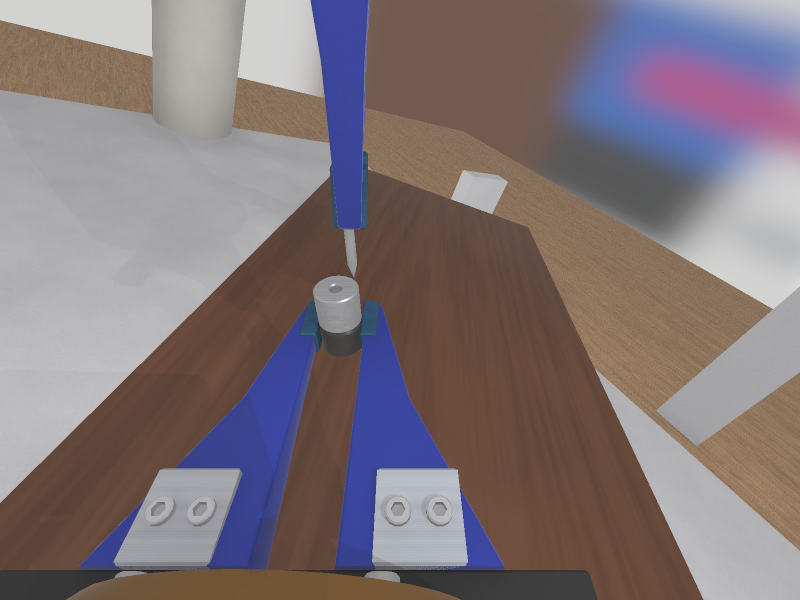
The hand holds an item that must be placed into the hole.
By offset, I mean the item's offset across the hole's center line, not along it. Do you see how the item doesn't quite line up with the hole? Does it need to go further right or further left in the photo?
It needs to go further left.
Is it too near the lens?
No
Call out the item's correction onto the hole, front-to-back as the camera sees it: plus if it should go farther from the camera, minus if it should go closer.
-3 mm
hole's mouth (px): (335, 288)
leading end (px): (353, 276)
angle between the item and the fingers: 6.0°
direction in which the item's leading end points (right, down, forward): [0.01, 0.82, 0.57]
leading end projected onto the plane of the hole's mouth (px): (354, 279)
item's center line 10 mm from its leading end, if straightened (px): (350, 247)
